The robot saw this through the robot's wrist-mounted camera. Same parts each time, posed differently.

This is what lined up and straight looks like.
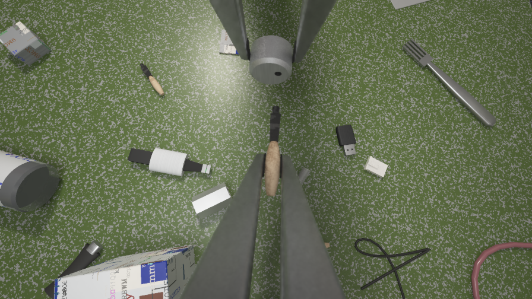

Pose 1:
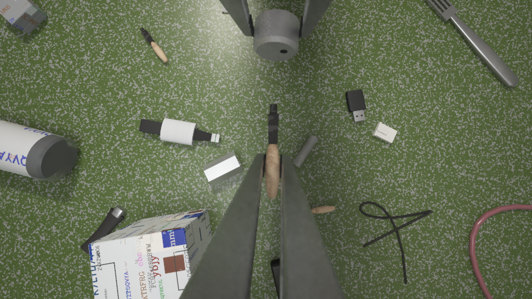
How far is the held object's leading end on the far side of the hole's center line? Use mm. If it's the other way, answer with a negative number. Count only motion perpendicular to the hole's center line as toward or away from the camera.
-4
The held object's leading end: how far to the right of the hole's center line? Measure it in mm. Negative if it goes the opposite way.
-4
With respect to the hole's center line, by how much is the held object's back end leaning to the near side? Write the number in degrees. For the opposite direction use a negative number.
-7
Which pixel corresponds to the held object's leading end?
(273, 104)
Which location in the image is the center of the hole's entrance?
(283, 51)
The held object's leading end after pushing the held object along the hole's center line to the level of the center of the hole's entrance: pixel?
(276, 47)
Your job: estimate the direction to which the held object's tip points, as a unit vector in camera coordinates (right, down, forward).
[0.02, -1.00, 0.01]
